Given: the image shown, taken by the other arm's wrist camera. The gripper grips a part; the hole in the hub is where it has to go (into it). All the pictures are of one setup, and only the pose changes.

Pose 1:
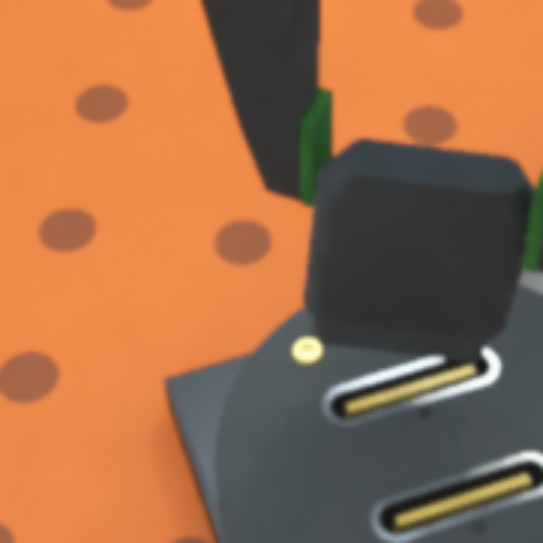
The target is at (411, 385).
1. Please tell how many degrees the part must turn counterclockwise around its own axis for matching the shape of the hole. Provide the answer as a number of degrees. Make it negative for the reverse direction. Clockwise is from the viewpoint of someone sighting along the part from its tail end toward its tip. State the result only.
25

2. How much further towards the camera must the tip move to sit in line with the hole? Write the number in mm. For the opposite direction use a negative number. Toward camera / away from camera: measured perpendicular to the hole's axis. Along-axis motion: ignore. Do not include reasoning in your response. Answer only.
1.6

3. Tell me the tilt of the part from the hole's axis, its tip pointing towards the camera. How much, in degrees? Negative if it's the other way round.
-3

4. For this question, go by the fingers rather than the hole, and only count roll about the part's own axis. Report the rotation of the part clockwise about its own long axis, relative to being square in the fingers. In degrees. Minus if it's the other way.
-16
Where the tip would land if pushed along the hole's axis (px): (395, 375)

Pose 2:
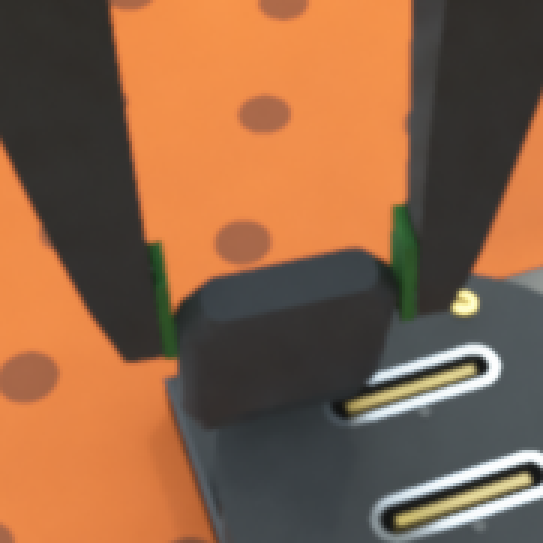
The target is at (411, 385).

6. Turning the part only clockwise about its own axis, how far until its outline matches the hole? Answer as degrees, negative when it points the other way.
-4

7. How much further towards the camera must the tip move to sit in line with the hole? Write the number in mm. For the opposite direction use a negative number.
-4.5

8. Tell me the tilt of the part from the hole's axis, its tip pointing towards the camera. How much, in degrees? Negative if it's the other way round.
-13

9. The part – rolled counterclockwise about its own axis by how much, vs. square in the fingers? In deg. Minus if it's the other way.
4
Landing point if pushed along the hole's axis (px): (278, 407)

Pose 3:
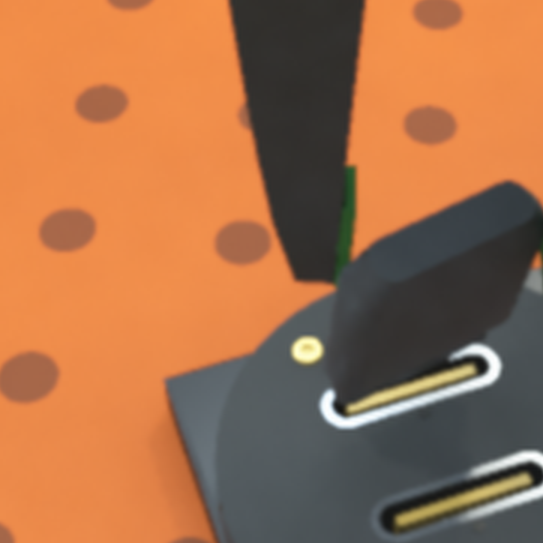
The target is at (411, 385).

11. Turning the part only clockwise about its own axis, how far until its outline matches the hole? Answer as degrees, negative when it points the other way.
9

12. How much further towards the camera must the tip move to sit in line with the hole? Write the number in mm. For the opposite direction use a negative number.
-2.2

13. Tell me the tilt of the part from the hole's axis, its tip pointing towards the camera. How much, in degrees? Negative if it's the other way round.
-12

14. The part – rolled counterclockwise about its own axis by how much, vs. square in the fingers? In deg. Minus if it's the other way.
30
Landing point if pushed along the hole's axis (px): (408, 396)
